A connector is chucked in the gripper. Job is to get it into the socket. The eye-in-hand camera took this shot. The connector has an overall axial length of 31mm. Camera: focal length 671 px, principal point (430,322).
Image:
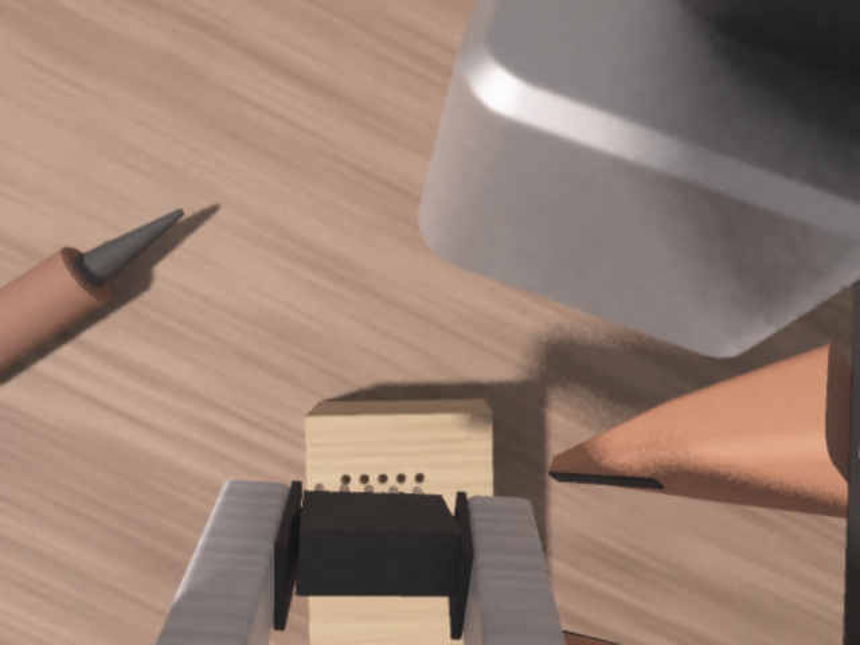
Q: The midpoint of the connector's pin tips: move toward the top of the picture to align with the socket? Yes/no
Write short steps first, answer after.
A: Leading end at (367,501), socket at (383,488)
Gap along the axis ≈ 44.9 mm
Pushed straight in, it lands at (379,452)
Its miss has a component of 35.9 px toward the top of the picture
Scale that way ≈ 3.6 px/mm
Offset = 35.9 / 3.6 = 10.0 mm
Final answer: No

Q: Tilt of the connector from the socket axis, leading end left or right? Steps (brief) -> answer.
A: Leading end at (367,501)
30 mm back along its center line: (379,561)
If it were straight, that would be at (354,556)
The difference has a component of 24.7 px right
At about 6.12 px/mm, that's 24.7 / 6.12 = 4.0 mm
Its tail end leans asin(4.0 / 30) = 8° that way, so its leading end points left
Final answer: Left

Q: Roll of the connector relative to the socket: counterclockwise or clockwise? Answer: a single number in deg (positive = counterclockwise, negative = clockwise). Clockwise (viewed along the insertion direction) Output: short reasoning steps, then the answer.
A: Across its leading end, its midline runs from (313,499) to (420,502)
Matched to the socket, that would run from (313,504) to (420,498)
So it's rolled about 5° clockwise
Final answer: -5

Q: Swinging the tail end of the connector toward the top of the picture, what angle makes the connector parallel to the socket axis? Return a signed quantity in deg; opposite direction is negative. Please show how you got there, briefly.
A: Leading end at (367,501)
30 mm back along its center line: (379,561)
If it were straight, that would be at (354,556)
The difference has a component of 6.2 px toward the bottom of the picture
At about 6.03 px/mm, that's 6.2 / 6.03 = 1.0 mm
Its tail end leans asin(1.0 / 30) = 2° that way, so its leading end points toward the top of the picture
Final answer: 2

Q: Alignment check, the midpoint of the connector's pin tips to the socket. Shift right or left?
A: Right
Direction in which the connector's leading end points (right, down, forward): [-0.15, -0.07, 0.99]
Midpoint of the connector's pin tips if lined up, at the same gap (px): (372,548)
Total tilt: 8°
